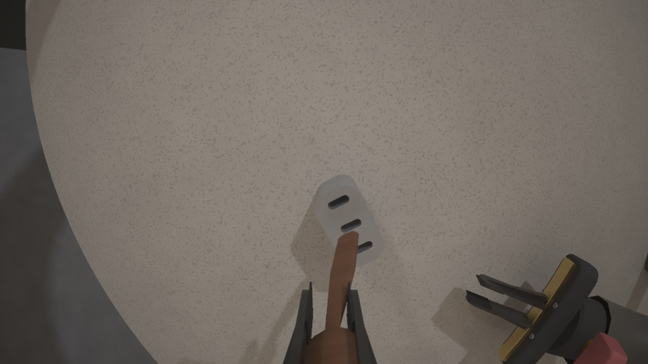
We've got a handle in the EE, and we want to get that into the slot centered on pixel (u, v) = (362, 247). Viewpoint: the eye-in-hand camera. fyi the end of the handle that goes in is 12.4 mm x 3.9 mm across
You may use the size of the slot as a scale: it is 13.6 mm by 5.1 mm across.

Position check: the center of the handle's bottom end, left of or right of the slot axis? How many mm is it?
left, 6.2 mm

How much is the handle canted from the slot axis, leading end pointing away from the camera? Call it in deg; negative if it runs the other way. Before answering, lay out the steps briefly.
Leading end at (349, 234)
50 mm back along its center line: (339, 290)
If it were straight, that would be at (356, 281)
The difference has a component of 6.8 px away from the camera
At about 2.01 px/mm, that's 6.8 / 2.01 = 3.4 mm
Its tail end leans asin(3.4 / 50) = 4° that way, so its leading end points toward the camera
So: -4

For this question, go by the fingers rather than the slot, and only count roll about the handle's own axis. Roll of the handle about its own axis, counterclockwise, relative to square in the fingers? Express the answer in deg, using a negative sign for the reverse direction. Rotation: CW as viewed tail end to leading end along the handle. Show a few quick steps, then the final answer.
Across its leading end, its midline runs from (343, 236) to (354, 231)
Square in the fingers, that would run from (342, 233) to (355, 234)
So it's rolled about 27° counterclockwise
So: 27

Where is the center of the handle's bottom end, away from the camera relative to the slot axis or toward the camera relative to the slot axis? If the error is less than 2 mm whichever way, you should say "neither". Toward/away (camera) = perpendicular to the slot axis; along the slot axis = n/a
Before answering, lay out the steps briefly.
Leading end at (349, 234), slot at (362, 247)
Gap along the axis ≈ 11.6 mm
Pushed straight in, it lands at (347, 226)
Its miss has a component of 23.9 px toward the camera
Scale that way ≈ 1.48 px/mm
Offset = 23.9 / 1.48 = 16.1 mm
So: toward

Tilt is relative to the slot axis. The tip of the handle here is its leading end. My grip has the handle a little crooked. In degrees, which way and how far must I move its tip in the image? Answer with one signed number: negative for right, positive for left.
9°

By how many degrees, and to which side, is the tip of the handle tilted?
9° to the right
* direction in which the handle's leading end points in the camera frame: [0.14, -0.31, 0.94]
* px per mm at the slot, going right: 1.6
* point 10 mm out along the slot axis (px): (364, 254)
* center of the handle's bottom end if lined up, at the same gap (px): (364, 256)
